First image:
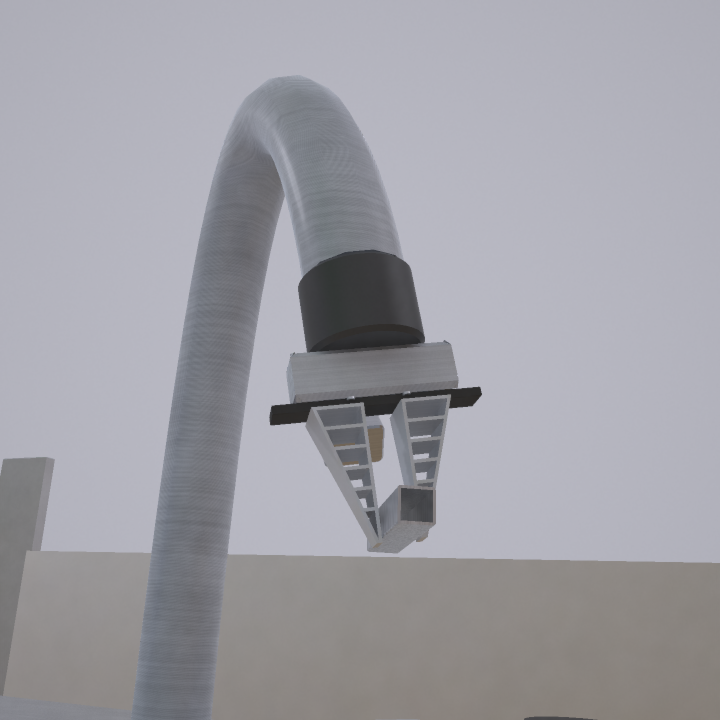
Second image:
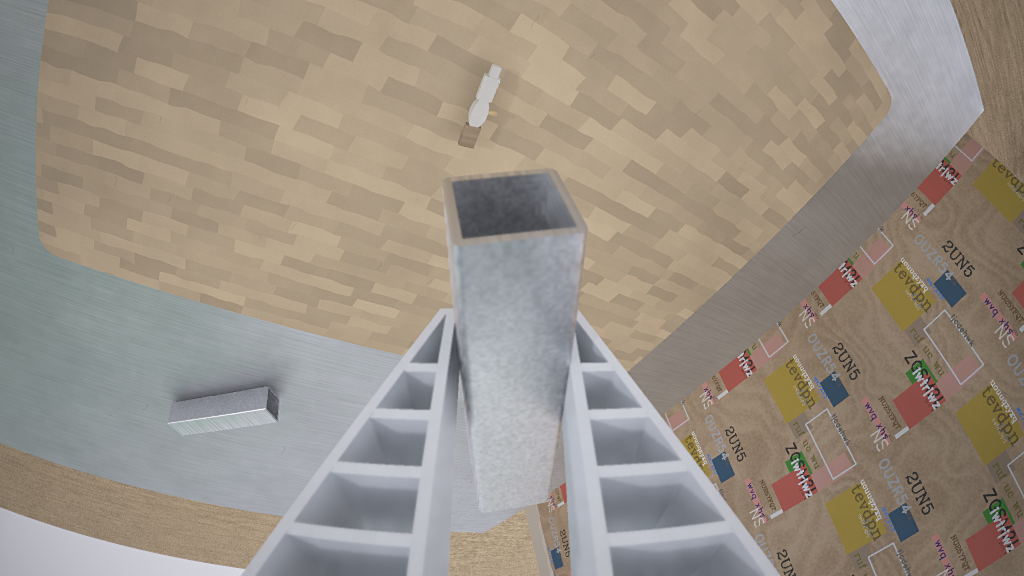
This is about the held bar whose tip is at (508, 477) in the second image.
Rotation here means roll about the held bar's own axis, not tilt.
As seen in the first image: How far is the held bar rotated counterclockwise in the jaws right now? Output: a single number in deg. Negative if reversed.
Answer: -10.7
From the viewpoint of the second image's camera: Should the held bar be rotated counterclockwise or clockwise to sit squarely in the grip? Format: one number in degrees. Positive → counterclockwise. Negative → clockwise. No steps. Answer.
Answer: -10.7
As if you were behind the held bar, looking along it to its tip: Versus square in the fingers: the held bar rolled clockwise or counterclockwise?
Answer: Counterclockwise
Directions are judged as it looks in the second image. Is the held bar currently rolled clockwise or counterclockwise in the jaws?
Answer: Counterclockwise
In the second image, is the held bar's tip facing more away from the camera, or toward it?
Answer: Away
